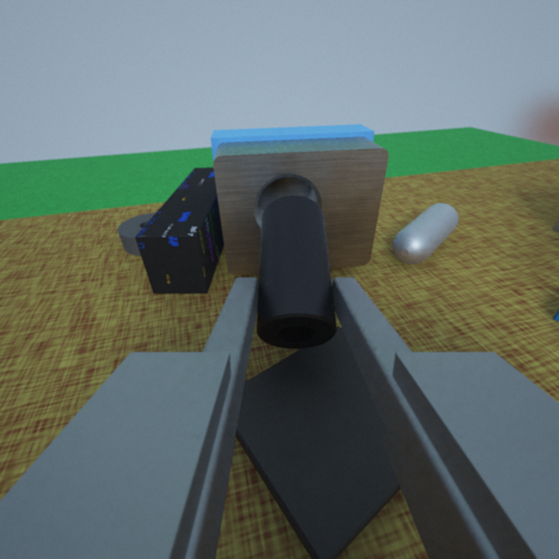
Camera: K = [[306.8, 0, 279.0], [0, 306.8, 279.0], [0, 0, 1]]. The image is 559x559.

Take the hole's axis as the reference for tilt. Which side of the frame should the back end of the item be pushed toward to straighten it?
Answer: Right

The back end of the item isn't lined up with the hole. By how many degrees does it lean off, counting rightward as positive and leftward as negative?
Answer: -11.9°

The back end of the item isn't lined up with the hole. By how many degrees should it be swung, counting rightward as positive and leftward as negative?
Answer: +11.9°

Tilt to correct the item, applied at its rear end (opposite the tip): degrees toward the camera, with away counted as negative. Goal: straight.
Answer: 17.5°
